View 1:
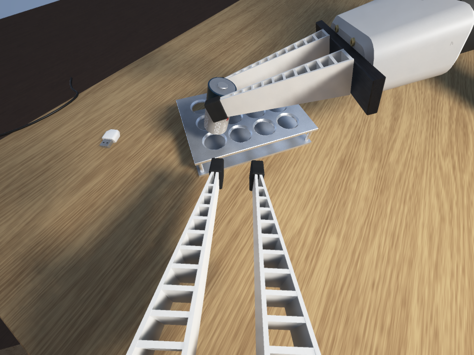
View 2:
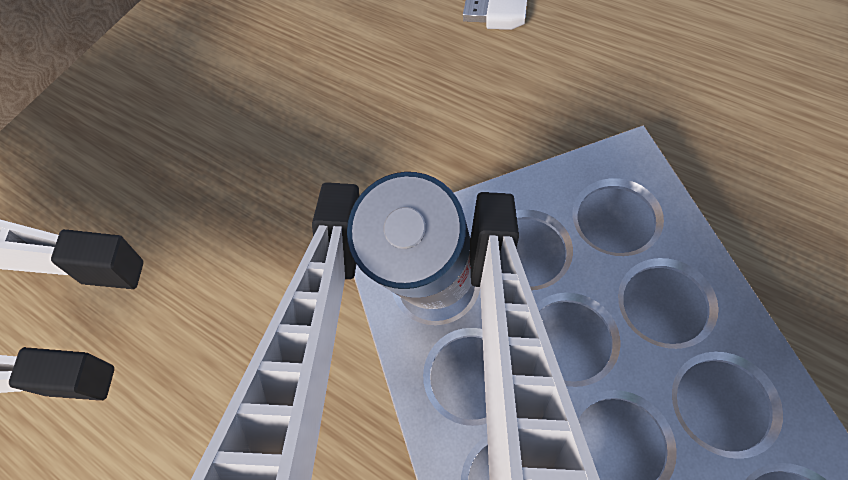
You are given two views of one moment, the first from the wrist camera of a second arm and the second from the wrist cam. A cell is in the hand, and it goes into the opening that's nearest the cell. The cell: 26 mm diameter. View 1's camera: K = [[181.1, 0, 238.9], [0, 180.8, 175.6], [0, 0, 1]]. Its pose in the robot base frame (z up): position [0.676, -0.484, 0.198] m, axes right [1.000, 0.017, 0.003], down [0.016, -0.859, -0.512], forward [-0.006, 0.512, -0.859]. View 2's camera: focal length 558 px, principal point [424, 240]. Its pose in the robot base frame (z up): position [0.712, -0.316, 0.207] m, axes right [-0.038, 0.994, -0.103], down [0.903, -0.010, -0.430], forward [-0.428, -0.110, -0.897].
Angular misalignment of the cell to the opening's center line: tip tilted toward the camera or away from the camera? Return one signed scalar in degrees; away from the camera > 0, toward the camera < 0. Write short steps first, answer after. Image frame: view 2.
Tip at [432, 266]
50 mm back along its center line: [405, 228]
If it were straight, that would be at [412, 178]
The difference has a component of 44.0 px toward the camera
At about 3.97 px/mm, that's 44.0 / 3.97 = 11.1 mm
Its top leans asin(11.1 / 50) = 13° that way, so its tip points away from the camera
Final answer: 13

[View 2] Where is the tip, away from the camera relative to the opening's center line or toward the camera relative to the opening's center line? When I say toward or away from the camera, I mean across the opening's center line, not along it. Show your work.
View 2: tip at [432, 266], opening at [435, 281]
View 1: tip at [215, 125], opening at [214, 140]
Let g be the gap along the axis, d the offset away from view 2's camera, and s the offset to the right in view 2
s ≈ 0.2 mm
In view 2 it looks 4.8 mm out along the axis: 0.37 g + 0.93 d = 4.8
In view 1 it looks 15.5 mm out along the axis: 0.68 g - 0.02 d + 0.74 s = 15.5
Solving: g = 22.5 mm, d = -3.8 mm
Final answer: toward

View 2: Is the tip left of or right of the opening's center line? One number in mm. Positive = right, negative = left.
0.2

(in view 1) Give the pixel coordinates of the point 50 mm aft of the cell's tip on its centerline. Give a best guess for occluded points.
[222, 86]

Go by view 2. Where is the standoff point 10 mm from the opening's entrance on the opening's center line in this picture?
[433, 270]

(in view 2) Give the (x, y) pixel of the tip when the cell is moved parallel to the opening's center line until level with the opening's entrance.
[438, 291]

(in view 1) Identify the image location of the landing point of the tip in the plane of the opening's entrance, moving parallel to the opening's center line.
[217, 139]
